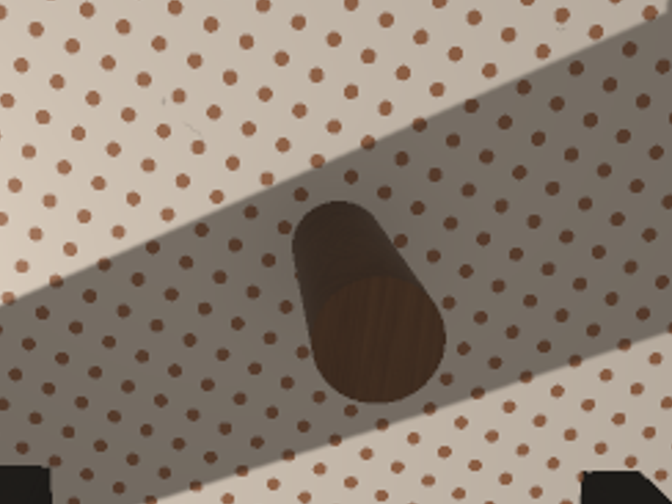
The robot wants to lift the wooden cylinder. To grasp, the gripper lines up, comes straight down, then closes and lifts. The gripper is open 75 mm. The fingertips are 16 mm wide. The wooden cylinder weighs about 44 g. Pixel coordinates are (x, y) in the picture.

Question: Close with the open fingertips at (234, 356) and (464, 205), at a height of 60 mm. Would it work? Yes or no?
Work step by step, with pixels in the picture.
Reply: Way in: clear.
The fingers overlap it by 32 mm from their tips.
Width at the pads: 31 mm
Once gripped, the pads press on it head-on.
Weight: about 44 g
Center of mass: (354, 284), 7 mm horizontally from the middle of where it's gripped
The pads can hold that.
Answer: Yes
